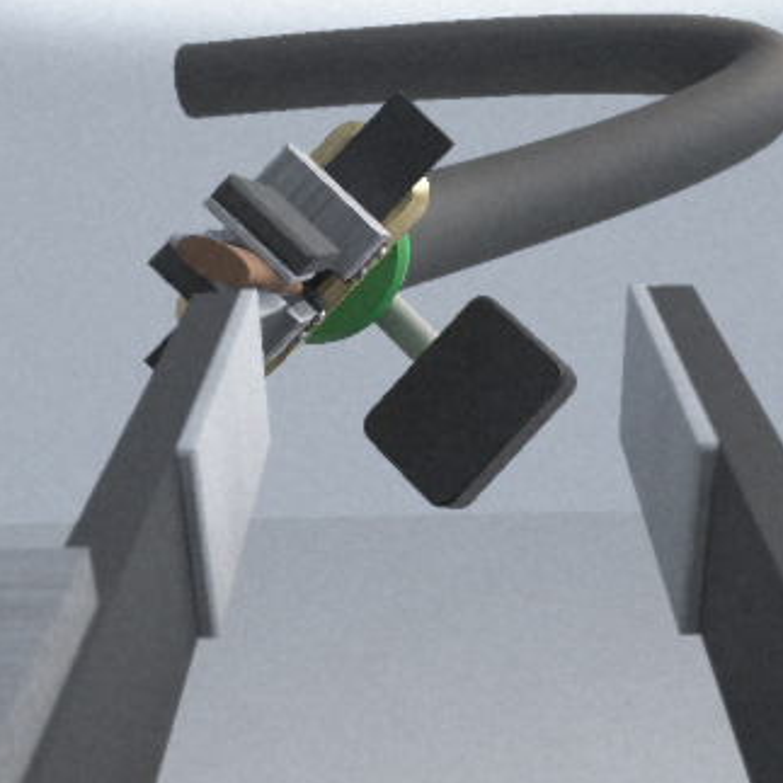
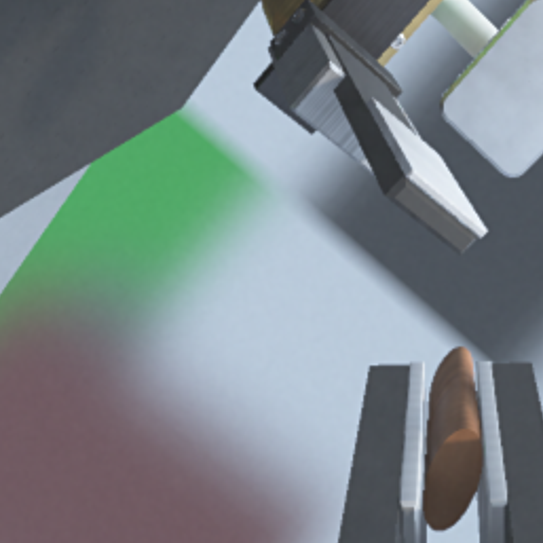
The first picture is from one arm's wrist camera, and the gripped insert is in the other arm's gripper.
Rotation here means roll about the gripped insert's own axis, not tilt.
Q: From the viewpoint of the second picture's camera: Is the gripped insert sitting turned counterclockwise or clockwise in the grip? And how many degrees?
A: clockwise, 18 degrees
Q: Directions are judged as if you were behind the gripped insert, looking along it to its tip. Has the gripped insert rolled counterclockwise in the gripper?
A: no
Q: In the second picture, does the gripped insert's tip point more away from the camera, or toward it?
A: away
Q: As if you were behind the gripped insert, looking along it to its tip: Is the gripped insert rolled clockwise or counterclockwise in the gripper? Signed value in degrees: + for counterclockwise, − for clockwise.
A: -18
